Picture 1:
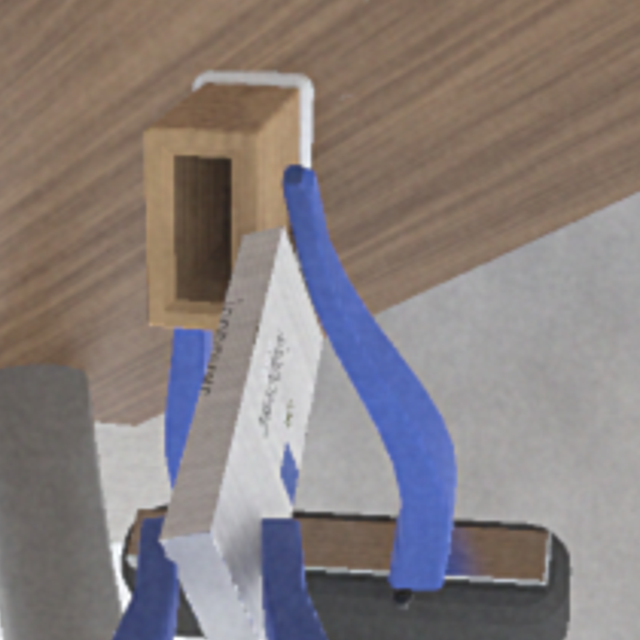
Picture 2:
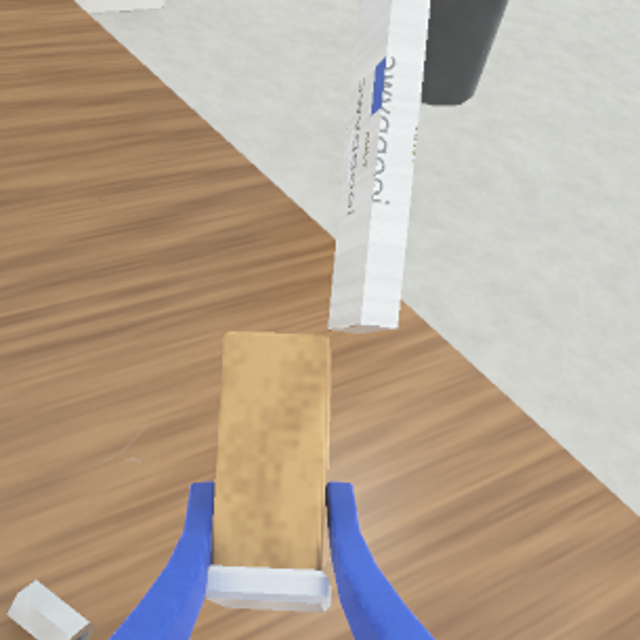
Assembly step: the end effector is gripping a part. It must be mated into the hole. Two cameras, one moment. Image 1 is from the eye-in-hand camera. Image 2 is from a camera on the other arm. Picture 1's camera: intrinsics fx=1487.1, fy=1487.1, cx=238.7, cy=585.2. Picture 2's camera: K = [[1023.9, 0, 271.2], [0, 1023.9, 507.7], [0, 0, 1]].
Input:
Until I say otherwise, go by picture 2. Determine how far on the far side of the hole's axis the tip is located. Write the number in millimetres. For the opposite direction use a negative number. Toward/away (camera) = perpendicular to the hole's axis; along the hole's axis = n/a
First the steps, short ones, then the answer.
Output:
Picture 2: tip at (360,329), hole at (281,359)
Picture 1: tip at (284,287), hole at (200,233)
Let g be the gap along the axis, d the offset away from picture 2's camera, and s the offset to the right in picture 2
s ≈ 13.1 mm
In picture 2 it looks 5.6 mm out along the axis: 0.96 g - 0.28 d + 0.01 s = 5.6
In picture 1 it looks 14.2 mm across the axis (right is positive): -0.66 d + 0.75 s = 14.2
Solving: g = 3.8 mm, d = -6.6 mm
Answer: -6.6

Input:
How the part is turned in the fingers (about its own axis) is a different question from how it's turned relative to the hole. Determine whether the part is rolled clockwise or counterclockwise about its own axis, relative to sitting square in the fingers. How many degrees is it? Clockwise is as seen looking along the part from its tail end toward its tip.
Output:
Counterclockwise, 20°

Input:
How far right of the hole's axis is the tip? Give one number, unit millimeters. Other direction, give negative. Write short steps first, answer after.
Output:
Tip at (360,329), hole at (281,359)
Gap along the axis ≈ 3.7 mm
Pushed straight in, it lands at (360,351)
Its miss has a component of 77.7 px right
Scale that way ≈ 5.92 px/mm
Offset = 77.7 / 5.92 = 13.1 mm
Answer: 13.1

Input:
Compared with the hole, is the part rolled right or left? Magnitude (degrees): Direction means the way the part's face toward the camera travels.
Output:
Right, 17°

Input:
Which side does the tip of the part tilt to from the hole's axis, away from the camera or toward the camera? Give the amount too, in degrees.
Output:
Away, 14°

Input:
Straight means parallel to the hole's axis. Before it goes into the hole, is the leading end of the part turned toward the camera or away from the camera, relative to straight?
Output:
away

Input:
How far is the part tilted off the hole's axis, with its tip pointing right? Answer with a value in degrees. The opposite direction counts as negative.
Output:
-3
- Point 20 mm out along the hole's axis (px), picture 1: (168,271)
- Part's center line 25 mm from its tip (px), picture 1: (262,384)
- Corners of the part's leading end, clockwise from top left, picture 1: (243,234), (283,224), (323,337), (284,345)
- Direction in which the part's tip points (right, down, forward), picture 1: [0.14, -0.67, 0.73]
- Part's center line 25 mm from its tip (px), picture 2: (375,175)
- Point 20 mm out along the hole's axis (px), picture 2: (287,249)
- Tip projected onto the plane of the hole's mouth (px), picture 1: (288,279)
